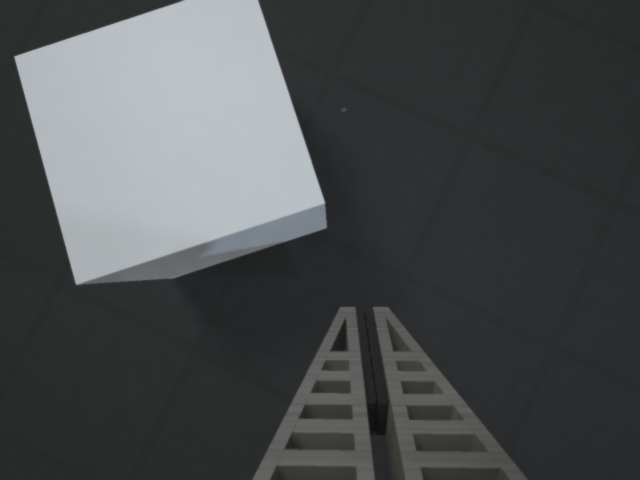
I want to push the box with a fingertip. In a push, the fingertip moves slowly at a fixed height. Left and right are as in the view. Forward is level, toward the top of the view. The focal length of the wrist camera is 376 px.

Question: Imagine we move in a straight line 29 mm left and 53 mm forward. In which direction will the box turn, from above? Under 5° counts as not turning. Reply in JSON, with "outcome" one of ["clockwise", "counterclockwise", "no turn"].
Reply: {"outcome": "counterclockwise"}

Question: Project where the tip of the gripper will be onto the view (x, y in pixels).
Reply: (269, 150)

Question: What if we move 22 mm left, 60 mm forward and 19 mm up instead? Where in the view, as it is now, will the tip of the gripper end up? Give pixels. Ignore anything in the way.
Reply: (284, 98)
